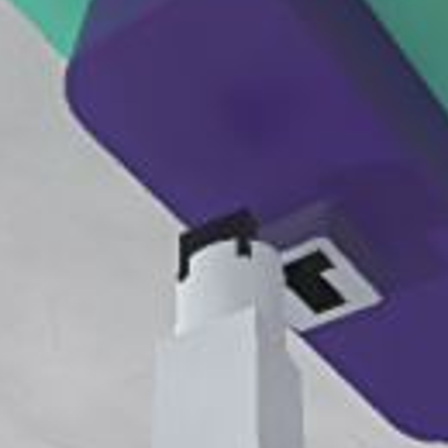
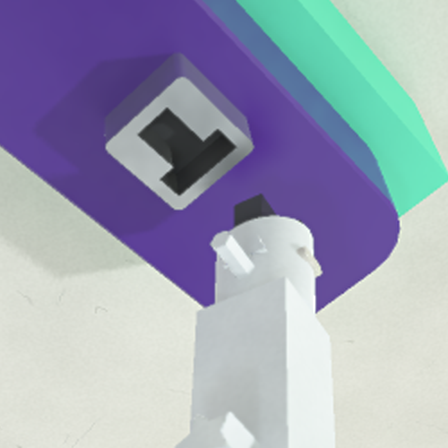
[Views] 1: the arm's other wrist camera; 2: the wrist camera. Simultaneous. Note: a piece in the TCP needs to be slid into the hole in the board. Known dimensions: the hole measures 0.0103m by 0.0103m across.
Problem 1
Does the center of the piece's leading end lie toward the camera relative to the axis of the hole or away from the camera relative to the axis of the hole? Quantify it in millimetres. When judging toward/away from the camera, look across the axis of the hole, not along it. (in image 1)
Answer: 9 mm toward
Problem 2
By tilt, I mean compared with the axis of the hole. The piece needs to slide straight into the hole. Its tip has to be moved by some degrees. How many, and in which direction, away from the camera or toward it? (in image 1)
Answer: 6 degrees, toward the camera.
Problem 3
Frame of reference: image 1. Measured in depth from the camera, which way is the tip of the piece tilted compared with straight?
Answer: Away from the camera
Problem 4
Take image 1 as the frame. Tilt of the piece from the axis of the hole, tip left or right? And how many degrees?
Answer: 8 degrees left
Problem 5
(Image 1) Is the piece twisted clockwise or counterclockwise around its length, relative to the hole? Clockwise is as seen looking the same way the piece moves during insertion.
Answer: clockwise
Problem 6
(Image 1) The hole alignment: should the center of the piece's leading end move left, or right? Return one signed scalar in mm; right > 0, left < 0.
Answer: 11
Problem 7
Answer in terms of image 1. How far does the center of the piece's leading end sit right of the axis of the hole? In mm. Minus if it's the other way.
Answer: -11
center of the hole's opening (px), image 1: [310, 286]
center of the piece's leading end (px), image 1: [230, 244]
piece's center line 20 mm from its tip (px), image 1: [230, 365]
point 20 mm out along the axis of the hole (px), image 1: [292, 411]
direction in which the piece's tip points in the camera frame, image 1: [0.01, -0.80, 0.59]
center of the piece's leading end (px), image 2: [264, 221]
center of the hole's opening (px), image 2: [180, 147]
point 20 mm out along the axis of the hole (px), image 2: [195, 240]
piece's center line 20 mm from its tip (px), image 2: [264, 332]
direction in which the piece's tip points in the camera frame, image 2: [0.01, -0.80, 0.59]
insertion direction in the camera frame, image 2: [-0.14, -0.73, 0.67]
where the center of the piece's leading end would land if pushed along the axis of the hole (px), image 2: [260, 206]
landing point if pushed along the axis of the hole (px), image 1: [234, 223]
